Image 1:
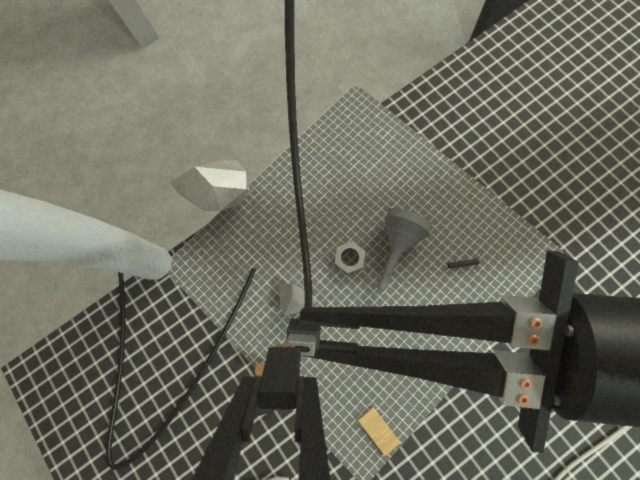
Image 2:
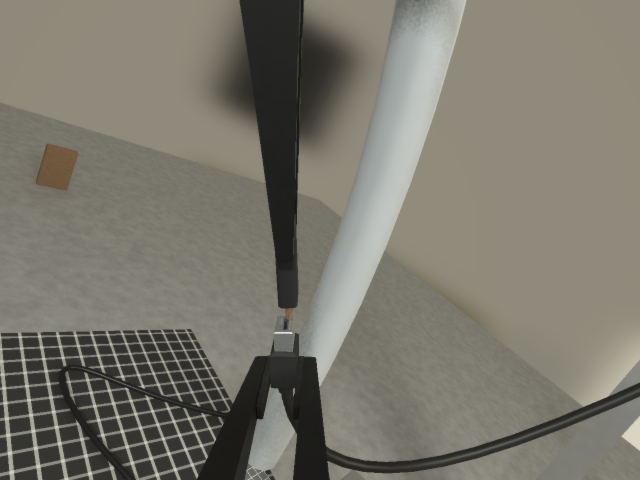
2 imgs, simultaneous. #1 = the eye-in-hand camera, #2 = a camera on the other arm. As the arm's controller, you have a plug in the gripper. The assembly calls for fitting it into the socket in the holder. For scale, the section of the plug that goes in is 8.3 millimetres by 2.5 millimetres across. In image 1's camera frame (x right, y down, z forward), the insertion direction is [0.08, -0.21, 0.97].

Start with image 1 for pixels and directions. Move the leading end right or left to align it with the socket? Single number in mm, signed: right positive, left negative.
6.8

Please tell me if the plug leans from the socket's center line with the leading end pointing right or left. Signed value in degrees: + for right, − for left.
-5

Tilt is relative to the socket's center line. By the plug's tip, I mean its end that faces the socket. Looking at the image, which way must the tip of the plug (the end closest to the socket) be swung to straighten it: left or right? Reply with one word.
right

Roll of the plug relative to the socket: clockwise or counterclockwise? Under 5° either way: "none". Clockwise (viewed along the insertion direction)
none
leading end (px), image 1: [285, 345]
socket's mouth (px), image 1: [300, 348]
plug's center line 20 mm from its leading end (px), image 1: [282, 369]
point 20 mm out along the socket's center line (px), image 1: [294, 371]
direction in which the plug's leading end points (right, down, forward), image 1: [0.00, -0.24, 0.97]
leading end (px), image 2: [289, 314]
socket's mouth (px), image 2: [284, 323]
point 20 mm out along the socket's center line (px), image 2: [283, 274]
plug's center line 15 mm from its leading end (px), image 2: [287, 280]
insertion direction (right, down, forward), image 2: [-0.01, 0.95, 0.32]
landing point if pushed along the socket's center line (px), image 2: [289, 315]
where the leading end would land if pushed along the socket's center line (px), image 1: [286, 345]

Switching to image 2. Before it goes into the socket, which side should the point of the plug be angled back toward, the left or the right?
It should be angled back toward the left.

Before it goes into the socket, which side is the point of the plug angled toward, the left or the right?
It's angled toward the right.

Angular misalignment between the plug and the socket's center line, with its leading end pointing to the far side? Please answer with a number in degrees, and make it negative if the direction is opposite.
4

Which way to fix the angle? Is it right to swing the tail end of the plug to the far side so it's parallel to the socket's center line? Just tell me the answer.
yes
